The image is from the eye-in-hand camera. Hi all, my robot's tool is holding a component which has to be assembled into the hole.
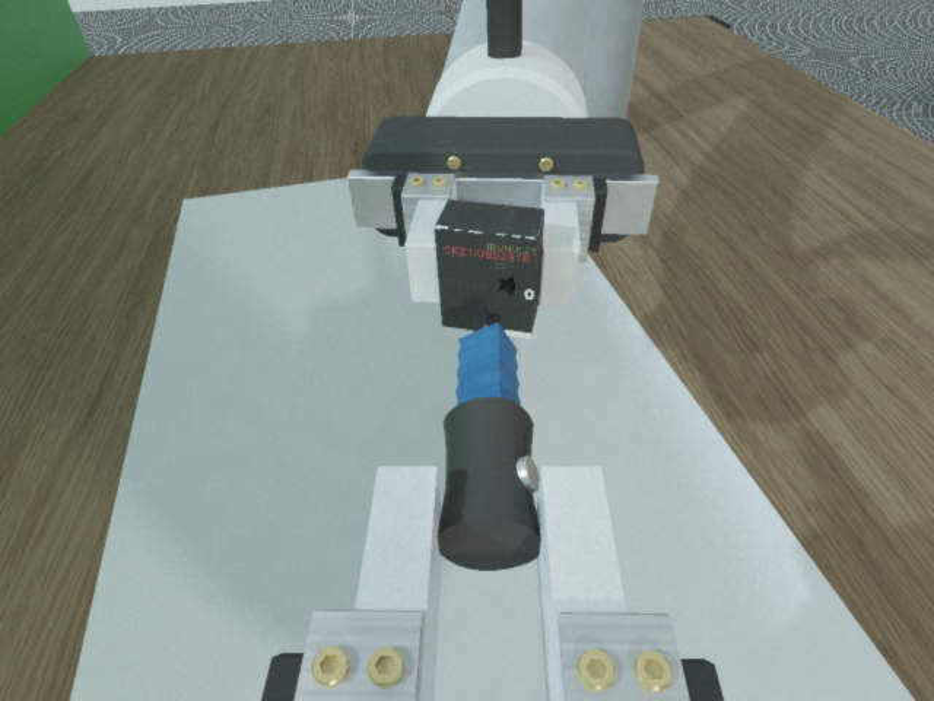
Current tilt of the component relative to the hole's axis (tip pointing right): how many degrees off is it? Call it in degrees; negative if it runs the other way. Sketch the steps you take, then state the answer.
Tip at (487, 318)
50 mm back along its center line: (488, 467)
If it were straight, that would be at (440, 462)
The difference has a component of 47.7 px right
At about 4.55 px/mm, that's 47.7 / 4.55 = 10.5 mm
Its tail end leans asin(10.5 / 50) = 12° that way, so its tip points left
Answer: -12

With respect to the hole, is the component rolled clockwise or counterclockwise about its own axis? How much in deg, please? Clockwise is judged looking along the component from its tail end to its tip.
28° counterclockwise

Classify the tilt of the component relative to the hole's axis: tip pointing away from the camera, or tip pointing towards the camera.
away

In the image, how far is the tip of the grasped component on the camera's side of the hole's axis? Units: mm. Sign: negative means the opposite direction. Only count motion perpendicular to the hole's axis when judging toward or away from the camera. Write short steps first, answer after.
Tip at (487, 318), hole at (508, 286)
Gap along the axis ≈ 19.4 mm
Pushed straight in, it lands at (501, 277)
Its miss has a component of 6.1 px towards the camera
Scale that way ≈ 2.58 px/mm
Offset = 6.1 / 2.58 = 2.4 mm
Answer: 2.4

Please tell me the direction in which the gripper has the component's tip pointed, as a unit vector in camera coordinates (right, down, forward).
[0.02, -0.69, 0.72]
